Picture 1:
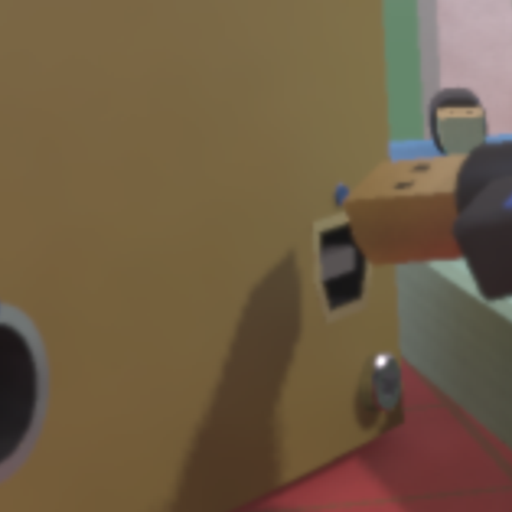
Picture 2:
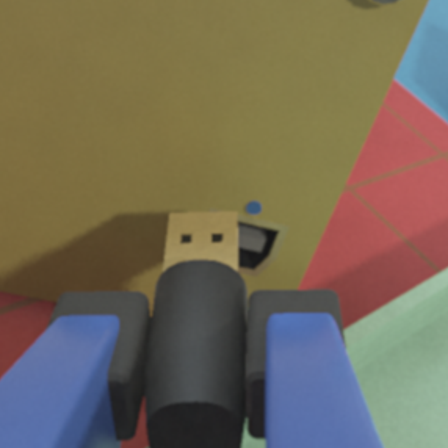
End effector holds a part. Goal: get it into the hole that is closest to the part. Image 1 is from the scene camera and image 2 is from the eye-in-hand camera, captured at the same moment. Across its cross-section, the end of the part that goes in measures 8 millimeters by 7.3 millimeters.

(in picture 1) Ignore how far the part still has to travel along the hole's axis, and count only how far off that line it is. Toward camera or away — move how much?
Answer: 7.1 mm away from the camera.
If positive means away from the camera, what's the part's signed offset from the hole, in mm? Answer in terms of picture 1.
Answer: -7.1 mm
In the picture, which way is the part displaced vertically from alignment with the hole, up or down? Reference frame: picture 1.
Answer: Up
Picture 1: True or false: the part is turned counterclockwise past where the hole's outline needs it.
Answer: True
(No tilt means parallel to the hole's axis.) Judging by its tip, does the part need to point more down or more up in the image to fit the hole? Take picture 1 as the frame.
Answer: up
